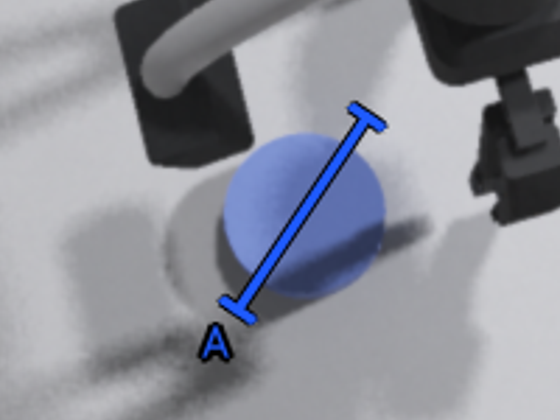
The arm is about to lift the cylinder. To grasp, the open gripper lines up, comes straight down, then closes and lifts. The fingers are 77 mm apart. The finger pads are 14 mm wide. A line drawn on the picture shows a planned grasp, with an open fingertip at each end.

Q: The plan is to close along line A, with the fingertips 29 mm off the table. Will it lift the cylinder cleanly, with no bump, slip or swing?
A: No
